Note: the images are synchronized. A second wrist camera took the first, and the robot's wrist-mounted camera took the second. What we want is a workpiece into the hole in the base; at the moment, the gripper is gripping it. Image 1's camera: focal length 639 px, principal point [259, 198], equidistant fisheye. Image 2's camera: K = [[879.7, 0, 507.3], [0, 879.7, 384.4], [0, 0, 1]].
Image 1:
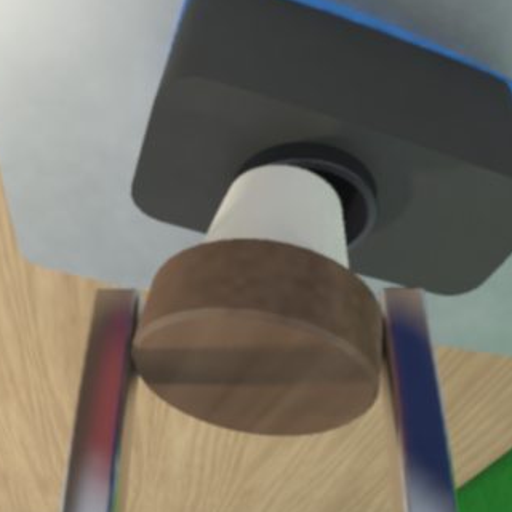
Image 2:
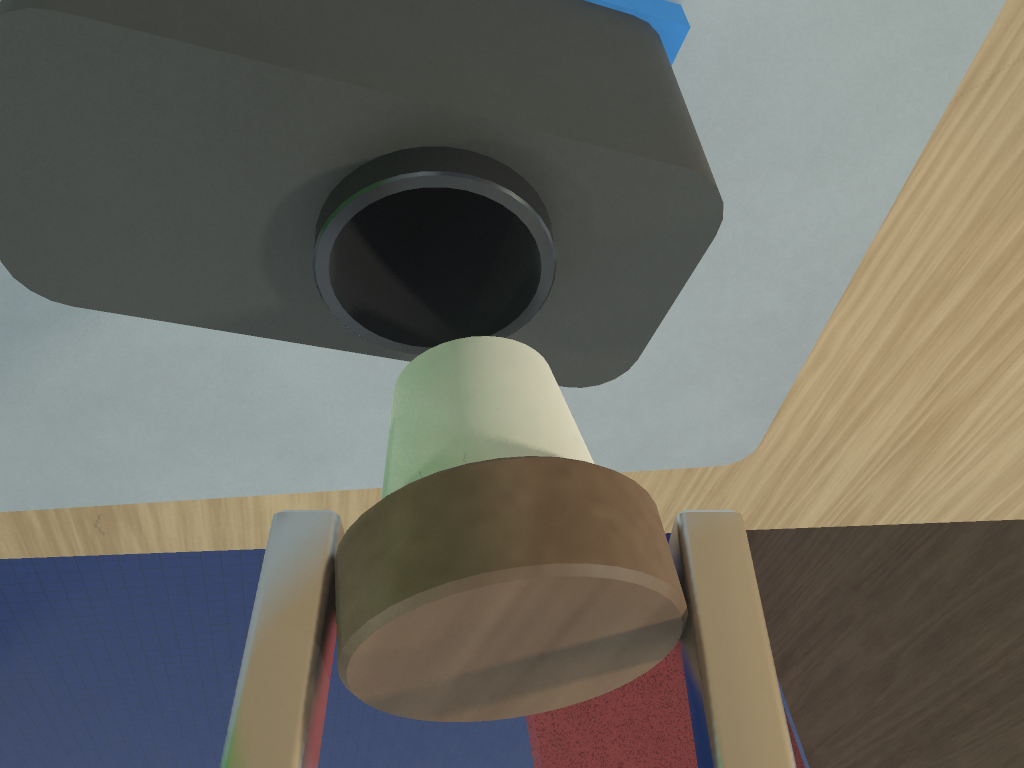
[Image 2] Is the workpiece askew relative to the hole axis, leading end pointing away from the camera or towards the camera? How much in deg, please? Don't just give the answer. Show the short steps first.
Leading end at [473, 391]
30 mm back along its center line: [501, 562]
If it were straight, that would be at [484, 561]
The difference has a component of 2.5 px away from the camera
At about 3.78 px/mm, that's 2.5 / 3.78 = 0.7 mm
Its rear end leans asin(0.7 / 30) = 1° that way, so its leading end points towards the camera
Answer: towards, 1°
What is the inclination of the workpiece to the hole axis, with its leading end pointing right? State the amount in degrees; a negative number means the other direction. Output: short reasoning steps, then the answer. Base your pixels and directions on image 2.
Leading end at [473, 391]
30 mm back along its center line: [501, 562]
If it were straight, that would be at [484, 561]
The difference has a component of 17.0 px right
At about 7.47 px/mm, that's 17.0 / 7.47 = 2.3 mm
Its rear end leans asin(2.3 / 30) = 4° that way, so its leading end points left
Answer: -4
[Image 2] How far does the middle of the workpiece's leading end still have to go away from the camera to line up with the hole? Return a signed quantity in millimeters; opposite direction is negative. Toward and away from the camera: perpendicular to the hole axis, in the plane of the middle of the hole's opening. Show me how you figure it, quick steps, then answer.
Image 2: leading end at [473, 391], hole at [436, 274]
Image 1: leading end at [283, 208], hole at [303, 215]
Let g be the gap along the axis, d the offset away from image 2's camera, and s the offset to the right in image 2
s ≈ 4.8 mm
In image 2 it looks 18.1 mm out along the axis: 0.66 g + 0.75 d - 0.02 s = 18.1
In image 1 it looks -1.3 mm out along the axis: 0.74 g - 0.67 d - 0.02 s = -1.3
Solving: g = 11.3 mm, d = 14.3 mm
Answer: -14.3
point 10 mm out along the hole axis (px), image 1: [302, 246]
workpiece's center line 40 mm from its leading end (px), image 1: [255, 368]
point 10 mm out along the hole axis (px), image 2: [437, 321]
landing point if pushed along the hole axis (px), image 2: [470, 338]
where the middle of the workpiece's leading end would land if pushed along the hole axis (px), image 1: [286, 172]
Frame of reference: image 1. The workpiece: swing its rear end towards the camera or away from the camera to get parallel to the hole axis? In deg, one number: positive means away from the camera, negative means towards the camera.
1
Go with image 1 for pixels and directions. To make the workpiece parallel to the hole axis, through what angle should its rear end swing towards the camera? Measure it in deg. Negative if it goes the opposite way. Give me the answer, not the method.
-1
